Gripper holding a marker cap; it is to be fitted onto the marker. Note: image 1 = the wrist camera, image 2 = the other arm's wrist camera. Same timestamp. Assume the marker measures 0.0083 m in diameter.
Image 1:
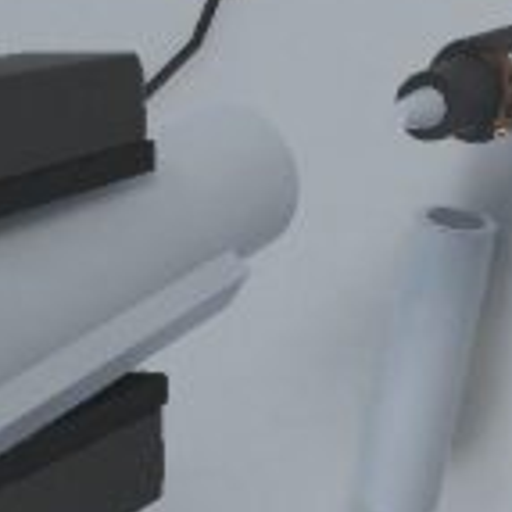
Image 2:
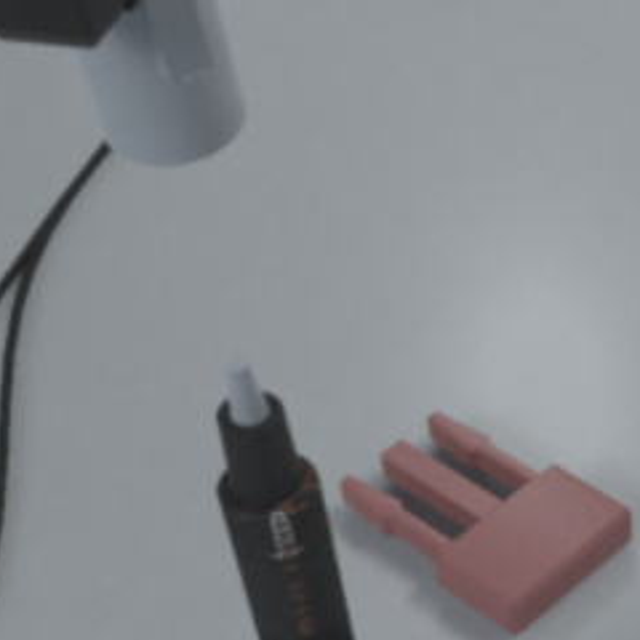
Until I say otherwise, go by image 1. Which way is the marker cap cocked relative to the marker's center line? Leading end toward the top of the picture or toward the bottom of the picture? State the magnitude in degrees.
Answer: up, 5.5 degrees
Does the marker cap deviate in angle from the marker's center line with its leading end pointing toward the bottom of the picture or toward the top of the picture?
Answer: up
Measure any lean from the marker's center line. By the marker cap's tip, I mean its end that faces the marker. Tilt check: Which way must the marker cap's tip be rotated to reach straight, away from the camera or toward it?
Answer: The tip must be rotated 2.0° away from the camera.
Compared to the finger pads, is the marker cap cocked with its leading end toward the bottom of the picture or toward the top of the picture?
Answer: up
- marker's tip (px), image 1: [395, 118]
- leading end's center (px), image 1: [231, 176]
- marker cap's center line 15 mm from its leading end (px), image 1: [119, 235]
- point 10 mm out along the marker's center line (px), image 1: [344, 136]
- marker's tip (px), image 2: [237, 363]
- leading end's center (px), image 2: [176, 120]
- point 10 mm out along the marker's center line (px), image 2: [218, 286]
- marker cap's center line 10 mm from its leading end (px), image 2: [145, 24]
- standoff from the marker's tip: 29 mm
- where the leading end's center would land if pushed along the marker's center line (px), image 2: [237, 363]
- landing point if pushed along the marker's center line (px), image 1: [395, 118]
